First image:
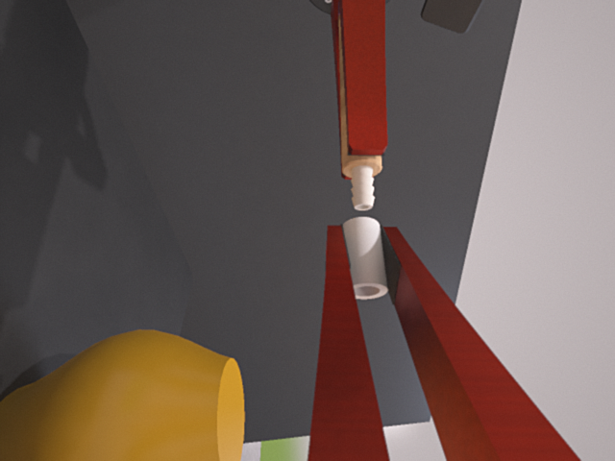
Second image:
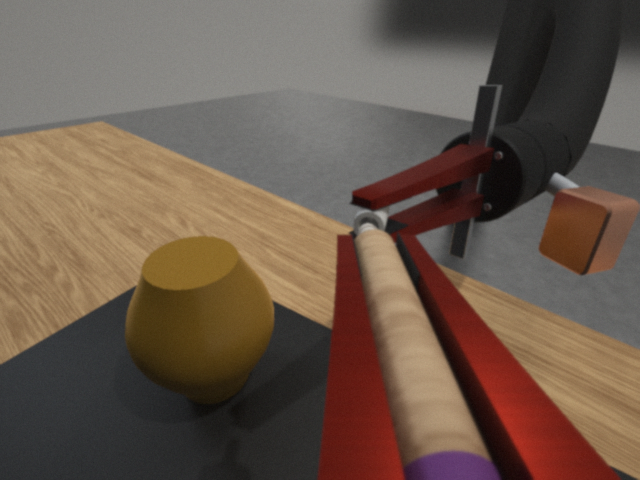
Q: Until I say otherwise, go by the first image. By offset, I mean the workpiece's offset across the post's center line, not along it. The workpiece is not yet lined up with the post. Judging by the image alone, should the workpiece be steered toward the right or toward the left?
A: Toward the right
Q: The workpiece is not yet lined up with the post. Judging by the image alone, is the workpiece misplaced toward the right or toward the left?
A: Toward the left
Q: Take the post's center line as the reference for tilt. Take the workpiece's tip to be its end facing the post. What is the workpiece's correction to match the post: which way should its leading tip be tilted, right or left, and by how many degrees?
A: Right, 3 degrees
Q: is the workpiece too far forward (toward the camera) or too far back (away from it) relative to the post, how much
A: too far forward, 2.0 mm
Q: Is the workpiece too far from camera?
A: No
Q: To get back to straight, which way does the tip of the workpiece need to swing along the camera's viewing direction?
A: Toward the camera
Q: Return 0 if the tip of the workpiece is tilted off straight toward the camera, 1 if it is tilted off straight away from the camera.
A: 1
